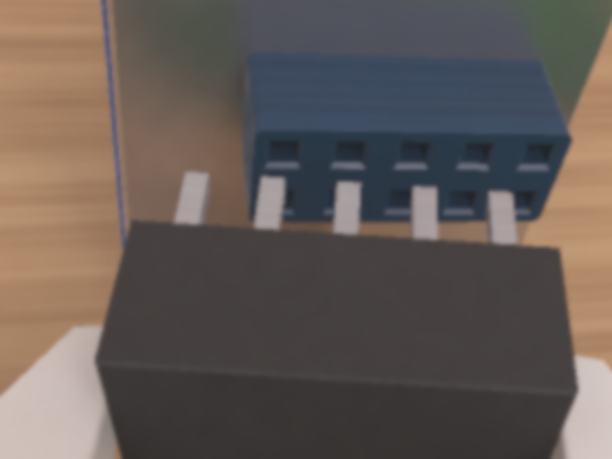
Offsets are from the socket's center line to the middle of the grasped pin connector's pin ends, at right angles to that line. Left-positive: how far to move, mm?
-8 mm
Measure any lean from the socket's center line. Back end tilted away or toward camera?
toward
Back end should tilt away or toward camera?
away
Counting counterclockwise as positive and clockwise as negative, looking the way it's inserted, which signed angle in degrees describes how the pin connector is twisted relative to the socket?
5°
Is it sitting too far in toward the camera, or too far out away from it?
Too far in toward the camera
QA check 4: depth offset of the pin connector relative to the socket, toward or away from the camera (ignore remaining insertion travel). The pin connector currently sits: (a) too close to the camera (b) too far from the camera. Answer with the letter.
a
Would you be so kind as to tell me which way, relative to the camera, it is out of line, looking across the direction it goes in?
Toward the camera
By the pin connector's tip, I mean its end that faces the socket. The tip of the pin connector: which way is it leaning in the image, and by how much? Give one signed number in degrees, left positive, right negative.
-9°
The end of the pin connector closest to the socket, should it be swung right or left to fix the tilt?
It should be swung left.
